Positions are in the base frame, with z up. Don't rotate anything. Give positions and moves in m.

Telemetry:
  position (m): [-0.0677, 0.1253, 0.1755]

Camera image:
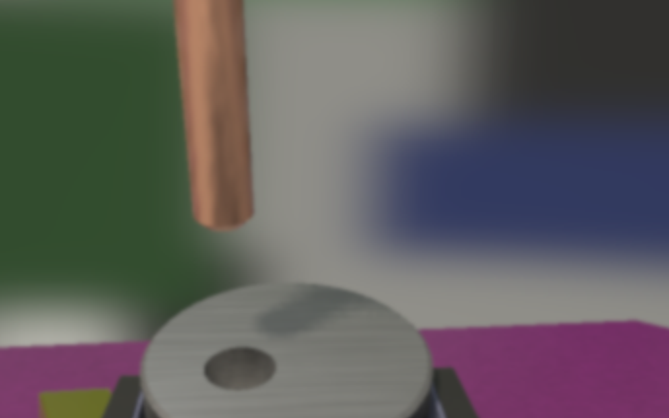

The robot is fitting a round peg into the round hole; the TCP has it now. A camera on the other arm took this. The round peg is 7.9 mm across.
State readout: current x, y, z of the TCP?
[-0.0677, 0.1253, 0.1755]
